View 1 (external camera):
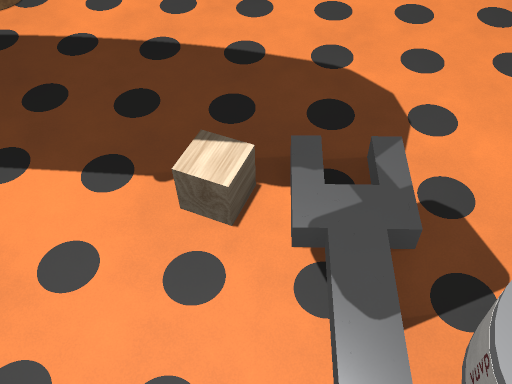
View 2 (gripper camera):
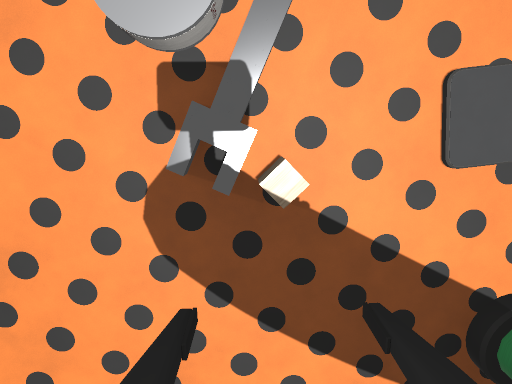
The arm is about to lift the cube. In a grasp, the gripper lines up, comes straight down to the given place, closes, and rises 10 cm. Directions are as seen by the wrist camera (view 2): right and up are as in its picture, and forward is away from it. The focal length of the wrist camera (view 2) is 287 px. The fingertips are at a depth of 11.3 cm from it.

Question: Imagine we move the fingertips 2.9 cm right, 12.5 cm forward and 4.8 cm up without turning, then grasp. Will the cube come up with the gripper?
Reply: No.

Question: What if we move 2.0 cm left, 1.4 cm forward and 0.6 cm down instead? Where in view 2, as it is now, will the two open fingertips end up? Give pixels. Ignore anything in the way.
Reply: (157, 313) and (304, 309)

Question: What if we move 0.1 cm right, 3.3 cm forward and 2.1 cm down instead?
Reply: (213, 328) and (340, 324)
